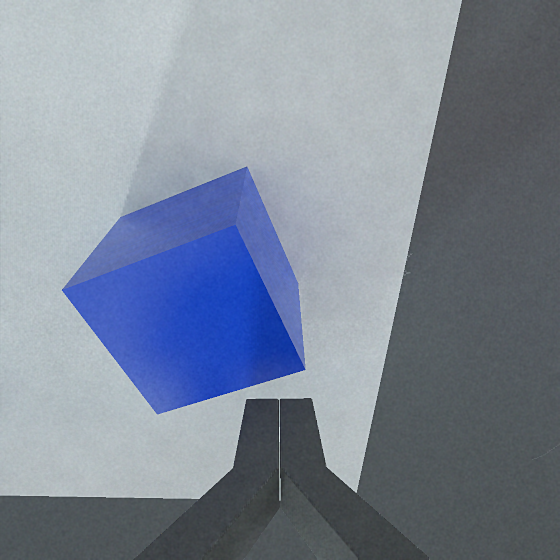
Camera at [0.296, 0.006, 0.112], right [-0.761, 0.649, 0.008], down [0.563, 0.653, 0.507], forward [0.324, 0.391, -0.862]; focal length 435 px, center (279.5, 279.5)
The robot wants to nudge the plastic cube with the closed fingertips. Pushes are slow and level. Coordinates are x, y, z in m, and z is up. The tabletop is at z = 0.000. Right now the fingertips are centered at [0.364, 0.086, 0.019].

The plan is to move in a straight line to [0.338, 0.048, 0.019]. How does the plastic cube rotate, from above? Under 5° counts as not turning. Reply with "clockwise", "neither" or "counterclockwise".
counterclockwise

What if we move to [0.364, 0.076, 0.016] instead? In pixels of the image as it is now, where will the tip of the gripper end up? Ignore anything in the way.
[257, 395]

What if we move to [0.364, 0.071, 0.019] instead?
[245, 392]

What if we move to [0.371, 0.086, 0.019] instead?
[261, 430]

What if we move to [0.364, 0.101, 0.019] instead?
[309, 444]
